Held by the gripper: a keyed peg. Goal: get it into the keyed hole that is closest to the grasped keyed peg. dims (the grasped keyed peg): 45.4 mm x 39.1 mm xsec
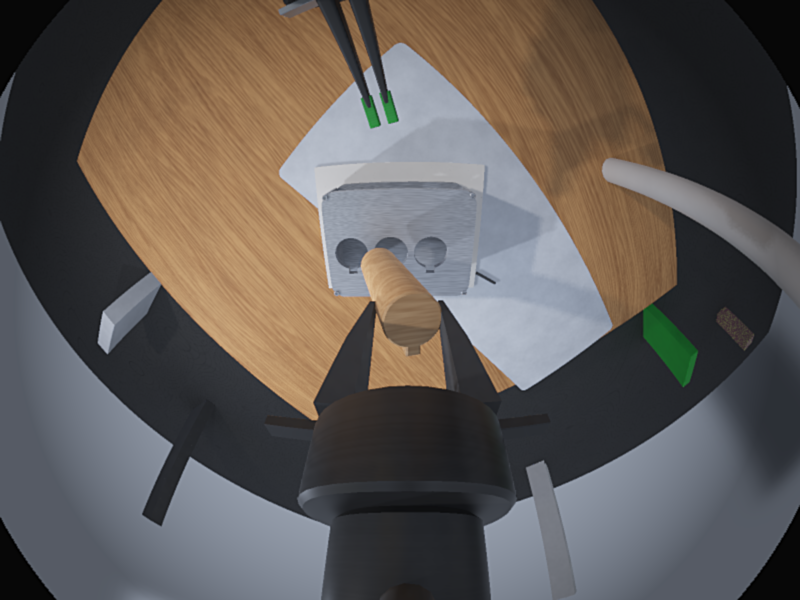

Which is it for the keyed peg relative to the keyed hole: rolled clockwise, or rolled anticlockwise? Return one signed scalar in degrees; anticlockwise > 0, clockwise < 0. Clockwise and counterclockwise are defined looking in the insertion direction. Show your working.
Across its tip, its midline runs from (362, 266) to (395, 263)
Matched to the keyed hole, that would run from (362, 266) to (395, 263)
So it's rolled about 0°
So: 0
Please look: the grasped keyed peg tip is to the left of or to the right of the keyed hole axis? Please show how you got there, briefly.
Tip at (378, 265), keyed hole at (390, 252)
Gap along the axis ≈ 22.6 mm
Pushed straight in, it lands at (380, 257)
Its miss has a component of 9.6 px to the left
Scale that way ≈ 0.86 px/mm
Offset = 9.6 / 0.86 = 11.2 mm
So: Left
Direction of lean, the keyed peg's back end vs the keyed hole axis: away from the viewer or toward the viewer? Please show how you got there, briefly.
Tip at (378, 265)
50 mm back along its center line: (386, 278)
If it were straight, that would be at (374, 287)
The difference has a component of 9.6 px toward the viewer
At about 0.95 px/mm, that's 9.6 / 0.95 = 10.1 mm
Its back end leans asin(10.1 / 50) = 12° that way, so its tip points away from the viewer
So: Toward
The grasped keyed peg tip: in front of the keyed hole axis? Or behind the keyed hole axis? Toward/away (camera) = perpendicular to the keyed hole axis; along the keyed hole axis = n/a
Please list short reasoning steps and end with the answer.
Tip at (378, 265), keyed hole at (390, 252)
Gap along the axis ≈ 22.6 mm
Pushed straight in, it lands at (380, 257)
Its miss has a component of 5.8 px away from the viewer
Scale that way ≈ 0.79 px/mm
Offset = 5.8 / 0.79 = 7.3 mm
So: Behind
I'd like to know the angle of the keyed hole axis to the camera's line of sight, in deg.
22
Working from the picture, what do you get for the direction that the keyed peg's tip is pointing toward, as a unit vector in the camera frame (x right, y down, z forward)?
[-0.21, -0.38, 0.90]
